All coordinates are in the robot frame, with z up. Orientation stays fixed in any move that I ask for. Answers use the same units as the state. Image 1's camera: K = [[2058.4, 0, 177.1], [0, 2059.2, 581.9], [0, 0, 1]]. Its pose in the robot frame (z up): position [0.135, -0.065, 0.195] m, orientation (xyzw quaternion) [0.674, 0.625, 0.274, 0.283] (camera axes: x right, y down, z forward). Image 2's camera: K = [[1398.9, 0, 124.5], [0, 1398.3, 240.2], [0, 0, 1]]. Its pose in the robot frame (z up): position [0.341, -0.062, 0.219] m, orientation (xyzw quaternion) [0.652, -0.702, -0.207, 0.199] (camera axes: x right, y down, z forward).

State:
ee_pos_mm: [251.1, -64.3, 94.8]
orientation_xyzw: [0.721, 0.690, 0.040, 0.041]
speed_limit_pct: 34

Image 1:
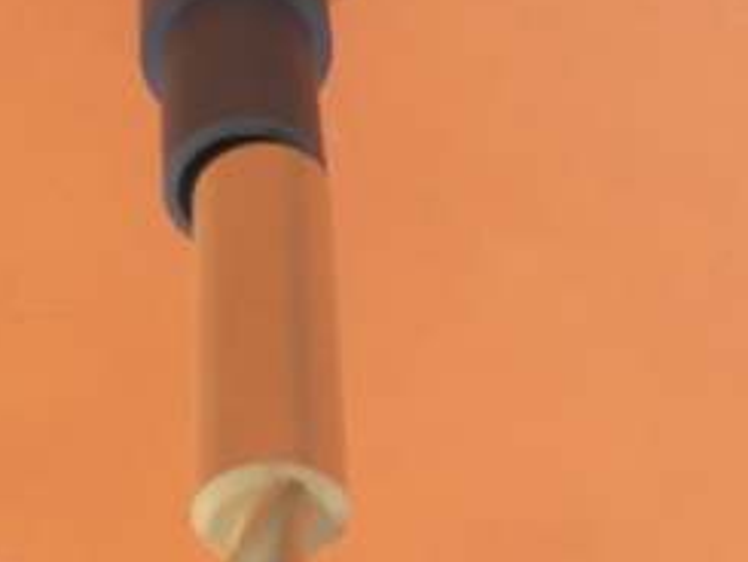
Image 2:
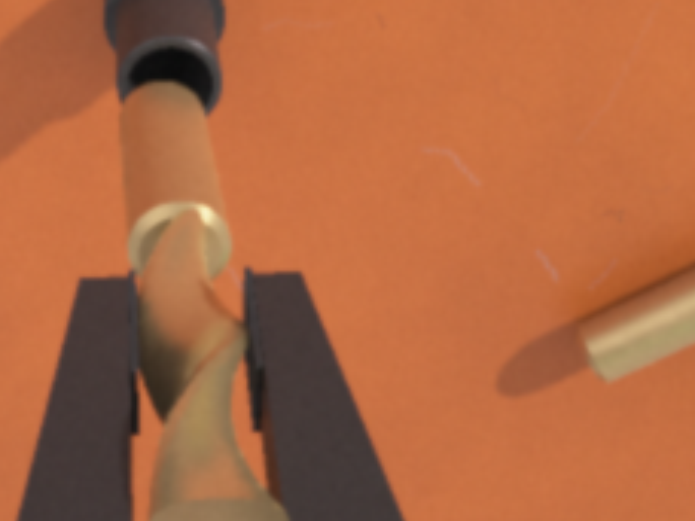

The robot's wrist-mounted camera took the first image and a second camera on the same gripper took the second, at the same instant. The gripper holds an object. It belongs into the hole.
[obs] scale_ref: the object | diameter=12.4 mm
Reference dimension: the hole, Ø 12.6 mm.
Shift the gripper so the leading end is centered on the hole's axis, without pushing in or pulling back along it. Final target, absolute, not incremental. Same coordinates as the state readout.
[254.1, -65.9, 94.8]
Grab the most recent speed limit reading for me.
34%
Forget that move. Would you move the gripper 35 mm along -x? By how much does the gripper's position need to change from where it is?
[-35.0, 0.0, 0.0]
